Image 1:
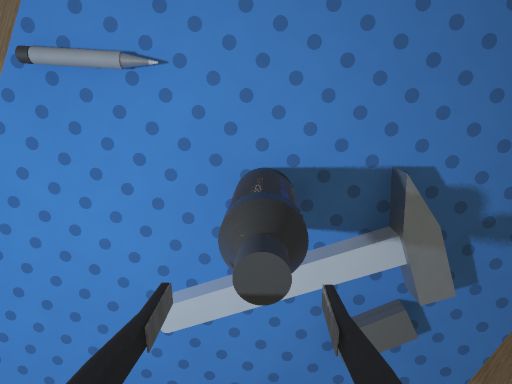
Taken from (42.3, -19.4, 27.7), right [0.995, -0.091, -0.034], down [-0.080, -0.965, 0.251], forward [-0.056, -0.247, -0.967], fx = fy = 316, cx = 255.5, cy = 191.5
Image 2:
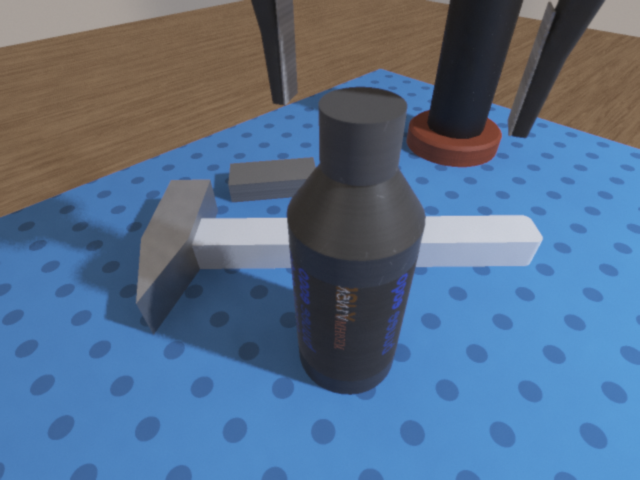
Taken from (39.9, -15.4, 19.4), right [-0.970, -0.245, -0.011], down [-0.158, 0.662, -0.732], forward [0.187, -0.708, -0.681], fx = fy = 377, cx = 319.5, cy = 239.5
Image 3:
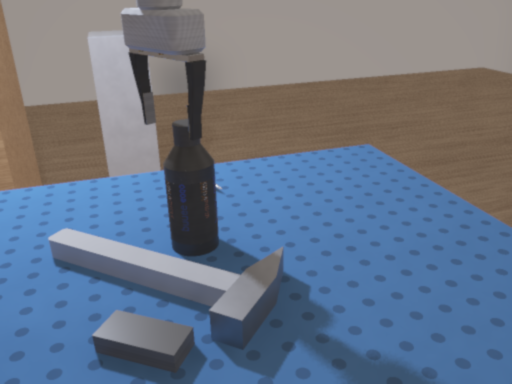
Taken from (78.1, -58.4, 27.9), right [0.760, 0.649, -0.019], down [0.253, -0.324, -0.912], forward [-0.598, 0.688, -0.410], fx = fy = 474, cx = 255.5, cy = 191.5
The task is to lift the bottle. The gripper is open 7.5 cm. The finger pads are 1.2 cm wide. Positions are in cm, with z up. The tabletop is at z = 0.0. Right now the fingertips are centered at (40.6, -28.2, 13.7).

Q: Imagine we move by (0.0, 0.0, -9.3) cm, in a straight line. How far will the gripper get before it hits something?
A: About 6.8 cm

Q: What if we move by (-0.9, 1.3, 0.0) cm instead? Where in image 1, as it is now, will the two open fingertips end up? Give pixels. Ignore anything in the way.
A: (150, 270) and (302, 272)

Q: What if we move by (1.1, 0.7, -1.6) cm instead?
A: (198, 264) and (337, 265)

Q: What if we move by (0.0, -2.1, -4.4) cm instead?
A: (197, 283) and (311, 284)

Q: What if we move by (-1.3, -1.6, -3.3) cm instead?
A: (171, 287) and (292, 289)

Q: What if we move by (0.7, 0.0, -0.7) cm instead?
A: (189, 284) and (332, 286)

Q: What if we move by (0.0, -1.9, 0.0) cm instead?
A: (178, 324) and (323, 327)

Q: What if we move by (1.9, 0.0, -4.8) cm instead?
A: (223, 249) and (339, 250)

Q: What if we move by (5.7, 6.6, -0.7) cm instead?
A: (275, 152) and (440, 151)
